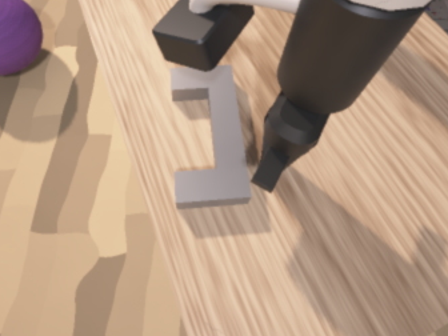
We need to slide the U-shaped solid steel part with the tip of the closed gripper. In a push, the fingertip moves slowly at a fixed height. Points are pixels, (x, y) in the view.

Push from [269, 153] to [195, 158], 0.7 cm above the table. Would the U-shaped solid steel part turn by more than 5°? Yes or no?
Yes
